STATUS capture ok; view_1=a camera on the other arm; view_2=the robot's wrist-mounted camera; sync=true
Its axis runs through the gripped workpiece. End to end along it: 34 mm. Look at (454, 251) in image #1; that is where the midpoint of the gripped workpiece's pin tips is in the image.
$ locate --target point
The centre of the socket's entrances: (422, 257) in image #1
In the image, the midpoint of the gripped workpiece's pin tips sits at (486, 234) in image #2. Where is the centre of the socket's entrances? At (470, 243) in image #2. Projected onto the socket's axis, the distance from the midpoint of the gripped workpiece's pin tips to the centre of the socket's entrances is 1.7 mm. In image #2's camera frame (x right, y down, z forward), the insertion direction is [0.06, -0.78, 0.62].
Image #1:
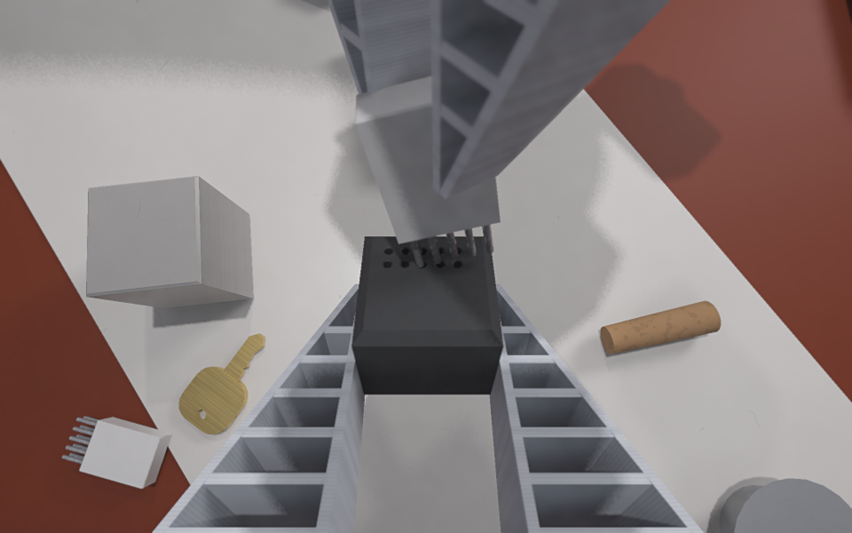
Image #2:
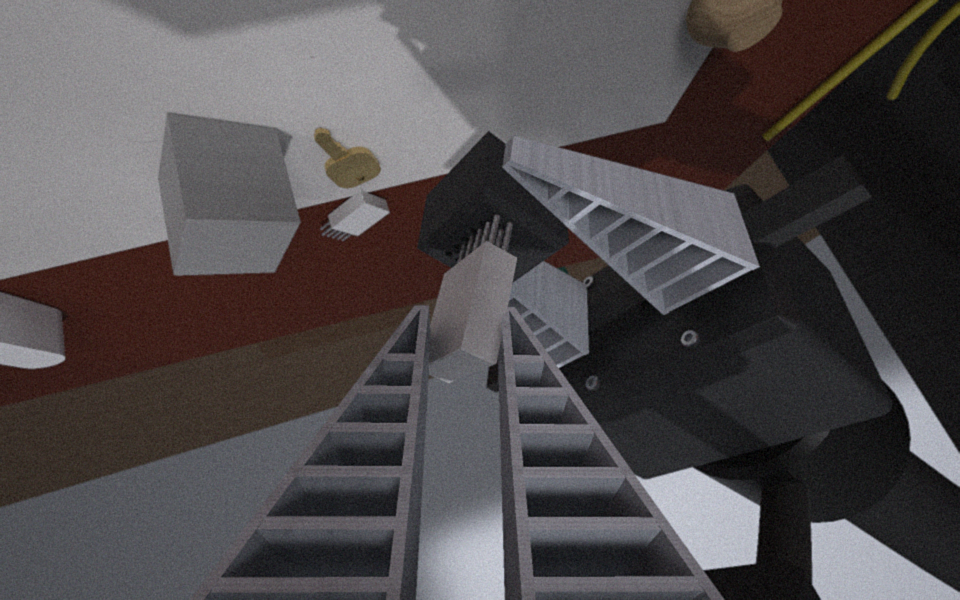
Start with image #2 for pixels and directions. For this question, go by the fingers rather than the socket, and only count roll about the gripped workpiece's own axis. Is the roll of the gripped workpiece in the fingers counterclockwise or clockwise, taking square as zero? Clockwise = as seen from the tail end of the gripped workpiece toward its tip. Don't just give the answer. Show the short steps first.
Across its tip, its midline runs from (478, 229) to (495, 238)
Square in the fingers, that would run from (476, 232) to (496, 235)
So it's rolled about 30° clockwise
Answer: Clockwise
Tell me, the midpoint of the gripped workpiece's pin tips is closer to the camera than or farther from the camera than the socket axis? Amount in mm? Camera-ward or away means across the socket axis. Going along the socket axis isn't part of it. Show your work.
Image #2: tip at (486, 234), socket at (470, 243)
Image #1: tip at (454, 251), socket at (422, 257)
Let g be the gap along the axis, d the offset away from image #2's camera, and s the offset to the right in image #2
s ≈ 3.6 mm
In image #2 it looks -2.4 mm out along the axis: 0.71 g + 0.7 d - 0.01 s = -2.4
In image #1 it looks 1.1 mm out along the axis: 0.65 g - 0.43 d - 0.62 s = 1.1
Solving: g = 1.7 mm, d = -5.1 mm
Answer: 5.1 mm closer
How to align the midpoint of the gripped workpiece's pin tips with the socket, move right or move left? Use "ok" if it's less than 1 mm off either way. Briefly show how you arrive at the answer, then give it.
Tip at (486, 234), socket at (470, 243)
Gap along the axis ≈ 1.7 mm
Pushed straight in, it lands at (487, 228)
Its miss has a component of 14.9 px right
Scale that way ≈ 4.17 px/mm
Offset = 14.9 / 4.17 = 3.6 mm
Answer: Left
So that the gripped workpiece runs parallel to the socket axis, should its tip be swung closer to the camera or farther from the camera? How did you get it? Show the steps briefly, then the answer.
If it were straight, the gripped workpiece would be seen about 44° from end-on
It's seen about 53° from end-on
Its tail end leans 53 - 44 = 9° farther from the camera, so its tip points closer to the camera
Answer: Farther
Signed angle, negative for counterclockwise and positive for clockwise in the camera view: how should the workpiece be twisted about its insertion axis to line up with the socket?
5°
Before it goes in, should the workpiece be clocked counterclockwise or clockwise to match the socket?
clockwise
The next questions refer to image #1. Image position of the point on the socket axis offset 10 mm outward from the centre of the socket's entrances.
(422, 221)
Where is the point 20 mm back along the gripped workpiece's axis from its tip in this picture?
(435, 171)
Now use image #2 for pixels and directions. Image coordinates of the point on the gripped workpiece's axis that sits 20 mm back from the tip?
(469, 307)
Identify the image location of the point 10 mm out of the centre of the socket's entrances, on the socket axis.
(468, 273)
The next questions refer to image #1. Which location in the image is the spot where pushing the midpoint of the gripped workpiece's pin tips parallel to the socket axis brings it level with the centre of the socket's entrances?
(453, 257)
